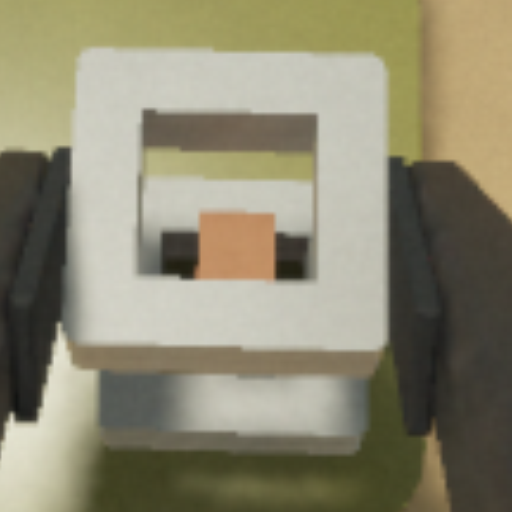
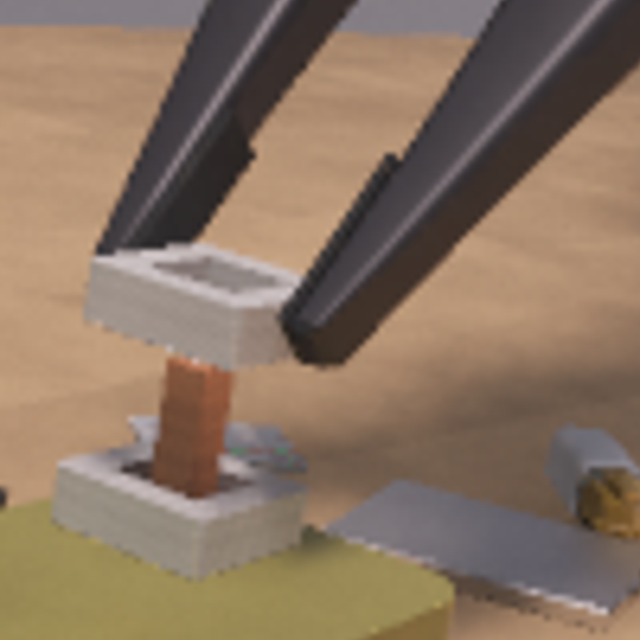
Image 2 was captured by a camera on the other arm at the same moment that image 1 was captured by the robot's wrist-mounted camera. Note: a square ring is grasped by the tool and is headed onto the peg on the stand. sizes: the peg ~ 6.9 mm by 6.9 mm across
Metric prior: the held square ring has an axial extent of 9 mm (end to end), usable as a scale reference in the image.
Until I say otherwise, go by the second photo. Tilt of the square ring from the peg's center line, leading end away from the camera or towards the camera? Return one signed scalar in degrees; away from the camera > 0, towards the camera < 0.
0
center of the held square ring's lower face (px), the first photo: (226, 230)
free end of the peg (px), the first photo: (236, 247)
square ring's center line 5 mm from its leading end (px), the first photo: (227, 210)
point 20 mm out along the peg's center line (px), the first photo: (240, 164)
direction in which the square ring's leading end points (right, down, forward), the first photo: [0.01, 0.34, 0.94]
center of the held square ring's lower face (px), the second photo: (211, 335)
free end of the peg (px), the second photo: (201, 363)
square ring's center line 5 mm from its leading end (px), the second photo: (217, 300)
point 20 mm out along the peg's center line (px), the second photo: (223, 224)
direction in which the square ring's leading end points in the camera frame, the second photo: [-0.19, 0.96, 0.18]
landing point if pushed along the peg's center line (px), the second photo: (206, 365)
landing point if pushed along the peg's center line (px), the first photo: (226, 246)
